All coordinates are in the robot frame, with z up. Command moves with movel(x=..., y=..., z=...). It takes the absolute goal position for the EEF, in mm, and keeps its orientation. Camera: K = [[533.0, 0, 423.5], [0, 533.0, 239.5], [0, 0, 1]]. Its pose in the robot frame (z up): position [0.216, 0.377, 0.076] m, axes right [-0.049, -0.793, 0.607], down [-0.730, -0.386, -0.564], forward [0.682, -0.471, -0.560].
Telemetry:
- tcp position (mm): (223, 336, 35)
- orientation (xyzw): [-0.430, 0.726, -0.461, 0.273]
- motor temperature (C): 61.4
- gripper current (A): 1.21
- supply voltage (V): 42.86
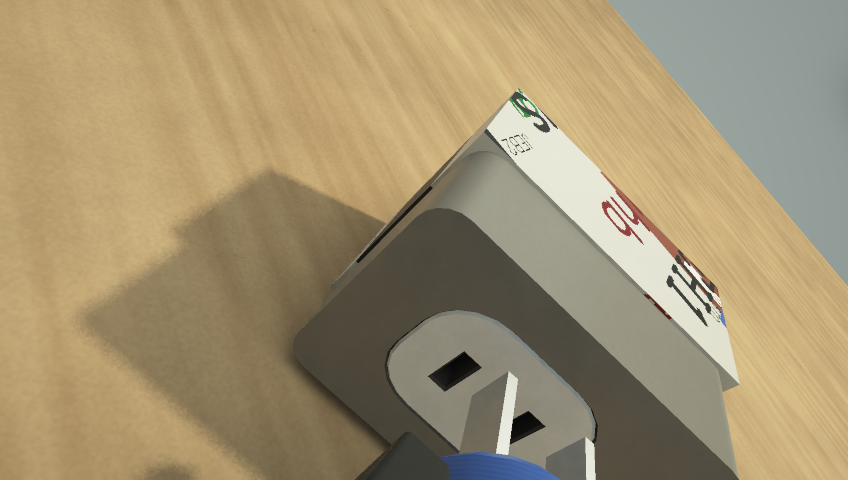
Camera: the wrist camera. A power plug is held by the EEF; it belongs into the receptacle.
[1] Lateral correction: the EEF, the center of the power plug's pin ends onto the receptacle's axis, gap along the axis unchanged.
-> movel(x=223, y=336, z=24)
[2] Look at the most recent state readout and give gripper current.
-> 1.21 A
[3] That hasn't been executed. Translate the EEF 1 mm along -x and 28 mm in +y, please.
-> movel(x=222, y=364, z=35)
